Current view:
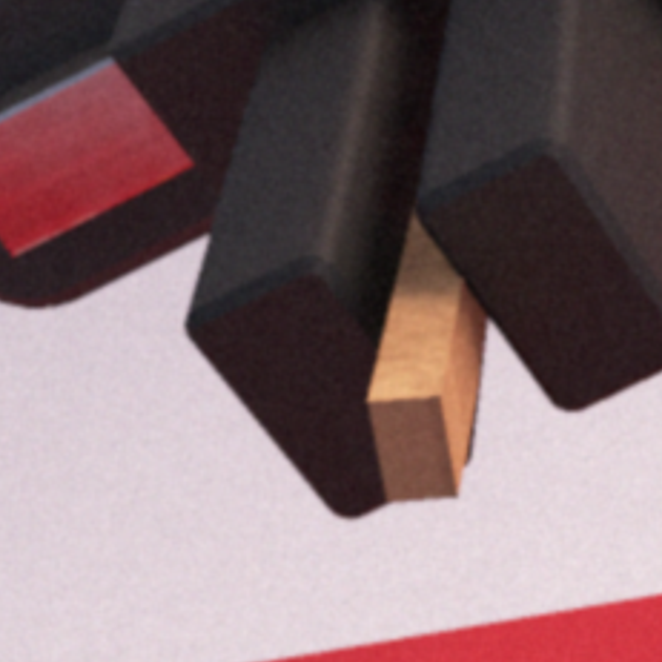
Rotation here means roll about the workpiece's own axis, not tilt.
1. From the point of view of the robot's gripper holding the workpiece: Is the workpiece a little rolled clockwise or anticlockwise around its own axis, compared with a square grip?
Anticlockwise
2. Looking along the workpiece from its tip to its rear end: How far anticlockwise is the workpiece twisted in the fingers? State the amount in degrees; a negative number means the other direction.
-24
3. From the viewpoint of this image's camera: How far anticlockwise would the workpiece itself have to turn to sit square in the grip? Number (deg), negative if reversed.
24
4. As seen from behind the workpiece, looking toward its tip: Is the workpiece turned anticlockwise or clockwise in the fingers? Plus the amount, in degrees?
Anticlockwise, 24°
